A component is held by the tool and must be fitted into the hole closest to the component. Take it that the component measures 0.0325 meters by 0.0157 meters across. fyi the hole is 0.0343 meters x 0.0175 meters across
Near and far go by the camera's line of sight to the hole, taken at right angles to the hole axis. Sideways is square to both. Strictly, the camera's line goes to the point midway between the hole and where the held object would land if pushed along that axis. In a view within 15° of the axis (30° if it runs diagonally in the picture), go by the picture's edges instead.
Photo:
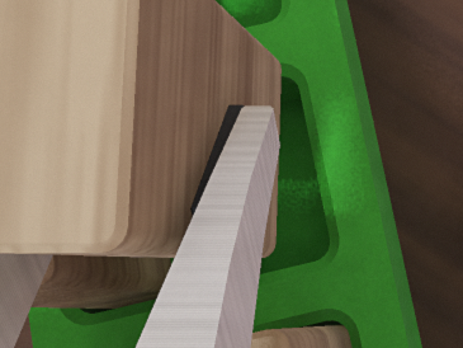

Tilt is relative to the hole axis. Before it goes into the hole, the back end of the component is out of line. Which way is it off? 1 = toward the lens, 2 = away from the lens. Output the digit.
1
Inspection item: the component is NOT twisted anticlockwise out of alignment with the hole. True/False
True
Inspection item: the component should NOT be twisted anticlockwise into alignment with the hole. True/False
False
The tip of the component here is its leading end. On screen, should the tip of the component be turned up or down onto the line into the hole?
down
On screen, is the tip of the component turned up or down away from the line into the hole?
up
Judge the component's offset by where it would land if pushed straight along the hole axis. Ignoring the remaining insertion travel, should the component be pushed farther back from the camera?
No.
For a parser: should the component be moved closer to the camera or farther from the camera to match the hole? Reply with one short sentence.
It should be moved closer to the camera.
